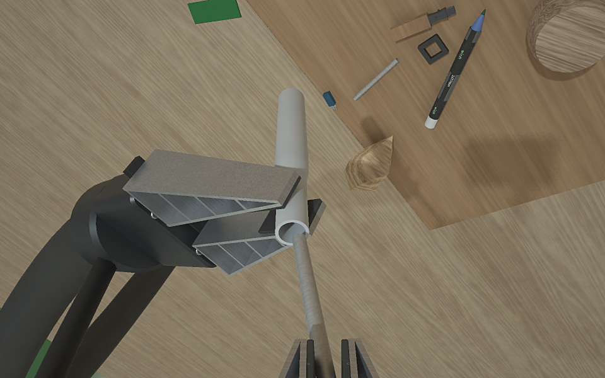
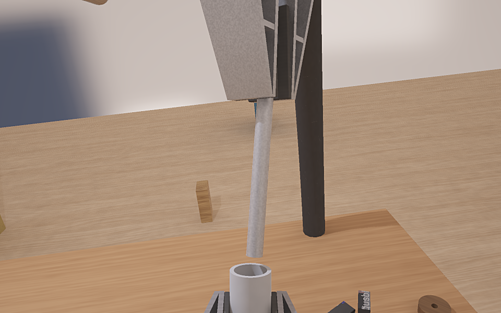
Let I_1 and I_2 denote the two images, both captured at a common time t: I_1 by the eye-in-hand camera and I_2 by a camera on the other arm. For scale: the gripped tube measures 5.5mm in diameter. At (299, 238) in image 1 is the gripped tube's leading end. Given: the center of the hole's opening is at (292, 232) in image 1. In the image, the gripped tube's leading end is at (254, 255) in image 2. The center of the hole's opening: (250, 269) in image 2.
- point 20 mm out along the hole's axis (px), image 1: (292, 270)
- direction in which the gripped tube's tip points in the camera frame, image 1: [-0.14, -0.58, 0.80]
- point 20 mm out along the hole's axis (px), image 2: (250, 208)
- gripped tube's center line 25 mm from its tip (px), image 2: (259, 179)
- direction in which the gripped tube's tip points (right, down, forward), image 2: [-0.07, 1.00, -0.06]
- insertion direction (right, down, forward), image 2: [0.00, 1.00, 0.03]
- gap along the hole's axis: 4 mm
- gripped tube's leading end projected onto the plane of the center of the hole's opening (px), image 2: (254, 267)
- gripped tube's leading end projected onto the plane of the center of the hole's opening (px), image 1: (298, 232)

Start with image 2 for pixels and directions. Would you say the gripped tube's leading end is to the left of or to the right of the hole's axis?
right

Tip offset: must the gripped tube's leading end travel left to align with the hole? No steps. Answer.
yes

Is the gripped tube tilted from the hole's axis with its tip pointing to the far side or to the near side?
near side

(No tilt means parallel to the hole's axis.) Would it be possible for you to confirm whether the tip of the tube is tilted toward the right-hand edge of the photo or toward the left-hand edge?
It is tilted toward the left-hand edge.

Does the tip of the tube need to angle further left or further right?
Further right

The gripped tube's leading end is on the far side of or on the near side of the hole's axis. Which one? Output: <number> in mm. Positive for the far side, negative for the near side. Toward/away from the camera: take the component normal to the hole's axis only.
2

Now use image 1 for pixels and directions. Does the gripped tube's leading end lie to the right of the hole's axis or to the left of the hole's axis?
right

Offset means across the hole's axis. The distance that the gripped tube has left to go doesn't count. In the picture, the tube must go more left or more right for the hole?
More left
